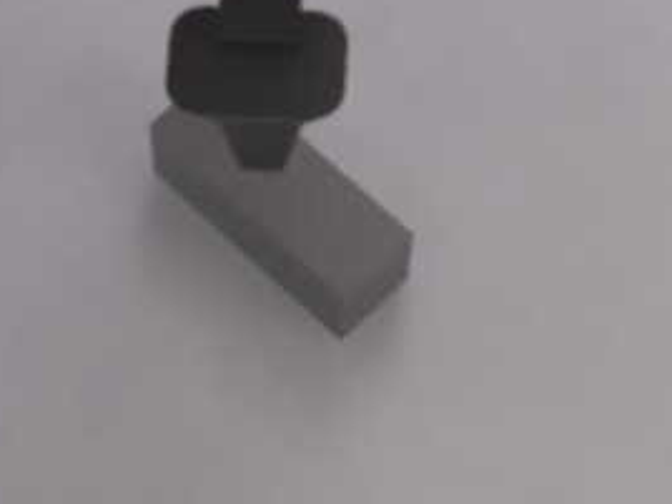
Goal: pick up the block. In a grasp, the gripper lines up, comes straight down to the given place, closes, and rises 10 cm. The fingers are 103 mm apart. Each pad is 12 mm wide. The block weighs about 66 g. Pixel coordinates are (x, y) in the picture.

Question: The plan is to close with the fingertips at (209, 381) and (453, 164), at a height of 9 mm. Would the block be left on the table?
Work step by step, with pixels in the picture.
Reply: Way in: clear.
The fingers overlap it by 22 mm from their tips.
Width at the pads: 28 mm
Once gripped, the pads press on it head-on.
Weight: about 66 g
Center of mass: (279, 201), 26 mm horizontally from the middle of where it's gripped
The pads can hold that.
Answer: No
